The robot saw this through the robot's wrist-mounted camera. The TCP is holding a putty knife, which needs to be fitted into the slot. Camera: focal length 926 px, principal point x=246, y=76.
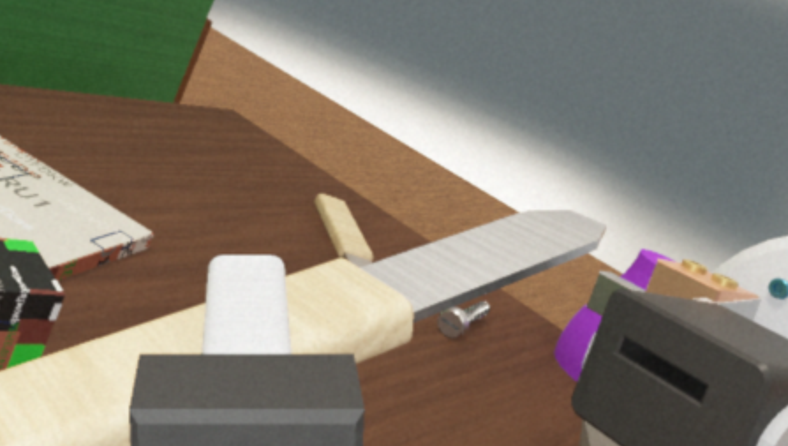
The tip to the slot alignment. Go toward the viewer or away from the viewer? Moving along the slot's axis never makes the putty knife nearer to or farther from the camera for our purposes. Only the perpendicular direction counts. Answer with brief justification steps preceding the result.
Tip at x=587, y=219, slot at x=659, y=368
Gap along the axis ≈ 3.3 mm
Pushed straight in, it lands at x=597, y=221
Its miss has a component of 73.4 px away from the viewer
Scale that way ≈ 4.54 px/mm
Offset = 73.4 / 4.54 = 16.2 mm
Answer: toward
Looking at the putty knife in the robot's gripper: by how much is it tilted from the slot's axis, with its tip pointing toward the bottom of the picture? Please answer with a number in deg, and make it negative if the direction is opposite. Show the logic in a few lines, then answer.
Tip at x=587, y=219
50 mm back along its center line: x=405, y=286
If it were straight, that would be at x=412, y=181
The difference has a component of 104.1 px toward the bottom of the picture
At about 5.66 px/mm, that's 104.1 / 5.66 = 18.4 mm
Its back end leans asin(18.4 / 50) = 22° that way, so its tip points toward the top of the picture
Answer: -22
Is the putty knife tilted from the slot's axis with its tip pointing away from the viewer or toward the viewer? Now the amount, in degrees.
3° toward
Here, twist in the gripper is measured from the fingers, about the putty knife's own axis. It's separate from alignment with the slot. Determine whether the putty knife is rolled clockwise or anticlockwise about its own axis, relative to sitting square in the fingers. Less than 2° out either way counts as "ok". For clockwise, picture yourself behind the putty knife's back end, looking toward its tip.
ok
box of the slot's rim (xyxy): [616, 337, 705, 403]
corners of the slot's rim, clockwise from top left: x=623, y=337, x=705, y=386, x=698, y=403, x=616, y=353
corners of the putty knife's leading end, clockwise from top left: x=569, y=209, x=606, y=225, x=606, y=229, x=569, y=213
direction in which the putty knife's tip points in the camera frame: [0.84, -0.16, 0.52]
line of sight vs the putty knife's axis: 42°
